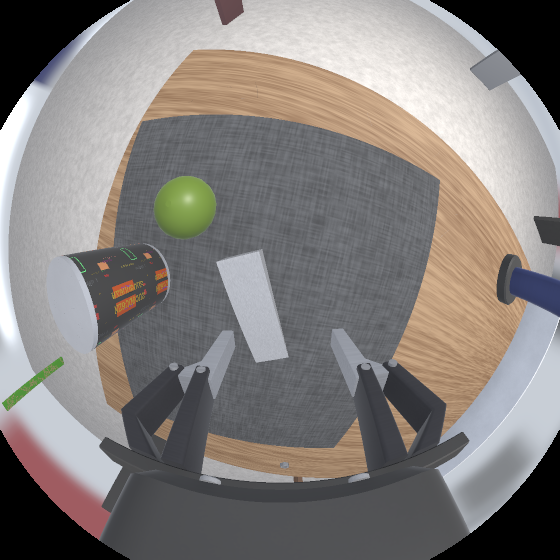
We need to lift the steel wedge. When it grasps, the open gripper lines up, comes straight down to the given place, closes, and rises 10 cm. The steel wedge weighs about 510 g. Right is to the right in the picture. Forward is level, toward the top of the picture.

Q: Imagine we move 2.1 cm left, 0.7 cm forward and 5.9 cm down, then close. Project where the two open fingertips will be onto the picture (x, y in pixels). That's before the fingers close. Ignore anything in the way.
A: [225, 300] and [294, 299]

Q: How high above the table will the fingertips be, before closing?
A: 1.0 cm

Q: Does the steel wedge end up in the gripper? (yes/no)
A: yes
